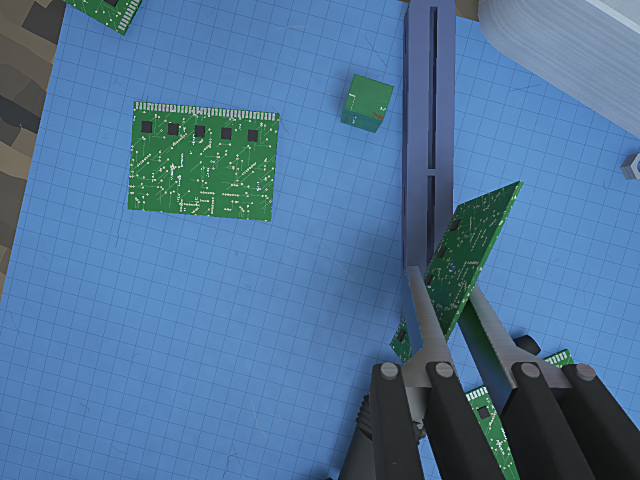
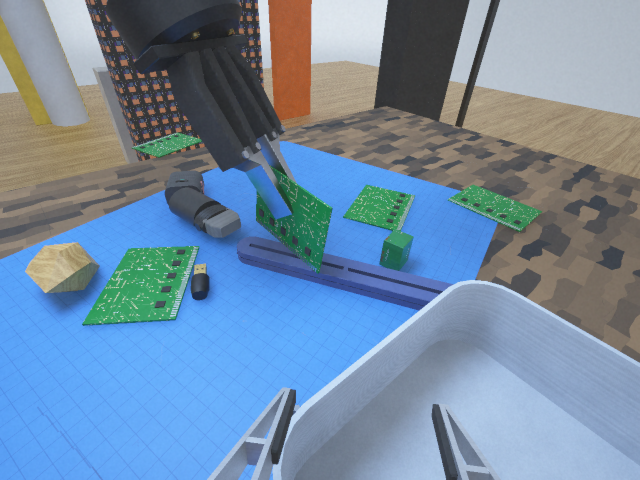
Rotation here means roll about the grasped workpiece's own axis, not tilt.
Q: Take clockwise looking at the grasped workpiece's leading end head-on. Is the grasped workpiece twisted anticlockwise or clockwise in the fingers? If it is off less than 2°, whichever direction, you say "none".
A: Anticlockwise

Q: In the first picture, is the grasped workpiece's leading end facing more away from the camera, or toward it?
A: Away

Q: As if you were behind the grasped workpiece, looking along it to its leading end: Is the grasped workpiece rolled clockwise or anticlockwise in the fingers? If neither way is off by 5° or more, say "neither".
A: Clockwise
